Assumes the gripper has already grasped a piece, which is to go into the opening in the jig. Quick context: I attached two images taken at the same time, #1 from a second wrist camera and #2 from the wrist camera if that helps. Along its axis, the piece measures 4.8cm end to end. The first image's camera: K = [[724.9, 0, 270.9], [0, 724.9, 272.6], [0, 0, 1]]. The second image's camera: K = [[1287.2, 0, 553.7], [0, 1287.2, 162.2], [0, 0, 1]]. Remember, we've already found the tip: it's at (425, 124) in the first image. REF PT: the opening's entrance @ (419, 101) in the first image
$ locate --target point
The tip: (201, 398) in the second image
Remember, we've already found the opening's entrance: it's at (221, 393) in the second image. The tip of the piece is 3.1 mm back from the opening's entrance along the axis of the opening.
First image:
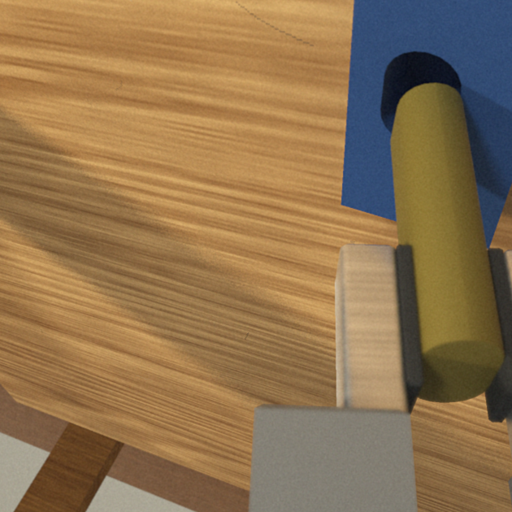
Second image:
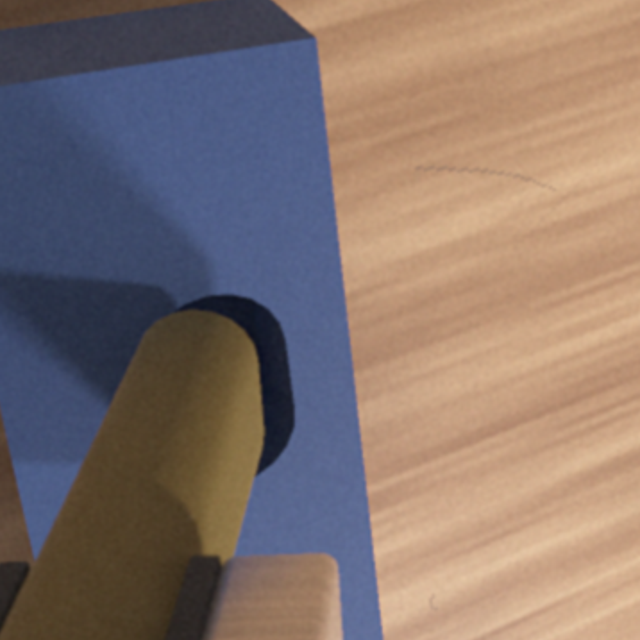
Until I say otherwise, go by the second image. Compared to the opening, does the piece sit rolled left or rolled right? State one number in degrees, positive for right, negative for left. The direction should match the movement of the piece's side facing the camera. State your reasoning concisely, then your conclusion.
Across its tip, its midline runs from (141, 399) to (260, 396)
Matched to the opening, that would run from (142, 402) to (260, 394)
So it's rolled about 3° right
Answer: 3
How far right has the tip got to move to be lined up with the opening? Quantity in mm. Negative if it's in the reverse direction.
1.9
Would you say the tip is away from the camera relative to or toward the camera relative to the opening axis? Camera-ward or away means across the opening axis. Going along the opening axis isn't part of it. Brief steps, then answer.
The second image: tip at (201, 398), opening at (221, 393)
The first image: tip at (425, 124), opening at (419, 101)
Let g be the gap along the axis, d the offset away from the second image's camera, and s the offset to the right in the second image
s ≈ -1.9 mm
In the second image it looks -0.4 mm out along the axis: 0.5 g + 0.86 d + 0.01 s = -0.4
In the first image it looks 3.1 mm out along the axis: 0.67 g - 0.68 d + 0.29 s = 3.1
Solving: g = 3.1 mm, d = -2.3 mm
Answer: toward
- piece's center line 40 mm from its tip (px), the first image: (448, 320)
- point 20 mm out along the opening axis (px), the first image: (382, 181)
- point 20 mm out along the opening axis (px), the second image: (270, 503)
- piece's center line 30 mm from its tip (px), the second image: (121, 617)
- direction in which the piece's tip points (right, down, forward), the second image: [-0.06, -0.36, 0.93]
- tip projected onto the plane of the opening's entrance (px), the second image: (195, 382)
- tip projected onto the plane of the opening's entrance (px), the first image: (430, 112)
